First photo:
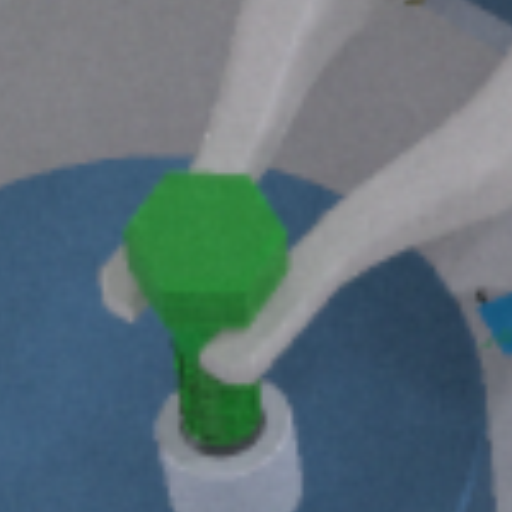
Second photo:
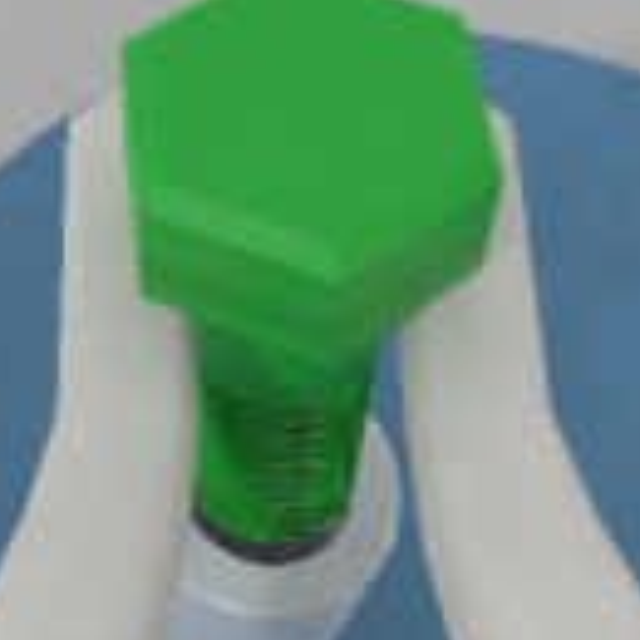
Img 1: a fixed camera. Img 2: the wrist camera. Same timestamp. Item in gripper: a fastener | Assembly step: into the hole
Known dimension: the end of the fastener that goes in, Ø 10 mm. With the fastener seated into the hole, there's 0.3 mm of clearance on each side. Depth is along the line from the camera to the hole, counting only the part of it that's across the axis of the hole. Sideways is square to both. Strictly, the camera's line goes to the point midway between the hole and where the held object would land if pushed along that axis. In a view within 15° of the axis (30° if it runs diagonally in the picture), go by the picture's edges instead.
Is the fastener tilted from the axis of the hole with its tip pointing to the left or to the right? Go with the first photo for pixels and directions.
Left
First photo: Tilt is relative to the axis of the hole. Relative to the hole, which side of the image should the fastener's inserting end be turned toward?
Right
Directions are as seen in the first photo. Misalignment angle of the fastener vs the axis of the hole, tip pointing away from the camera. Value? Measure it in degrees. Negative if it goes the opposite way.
7
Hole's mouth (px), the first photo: (223, 423)
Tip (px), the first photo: (220, 412)
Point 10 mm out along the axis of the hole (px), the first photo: (211, 367)
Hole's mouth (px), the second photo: (265, 480)
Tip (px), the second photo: (271, 467)
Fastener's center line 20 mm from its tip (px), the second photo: (289, 287)
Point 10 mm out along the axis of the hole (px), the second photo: (298, 406)
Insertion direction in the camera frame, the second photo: [-0.14, 0.55, 0.82]
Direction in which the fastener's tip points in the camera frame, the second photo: [0.00, 0.59, 0.81]
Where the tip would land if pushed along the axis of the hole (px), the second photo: (265, 480)
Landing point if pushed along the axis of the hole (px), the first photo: (223, 423)
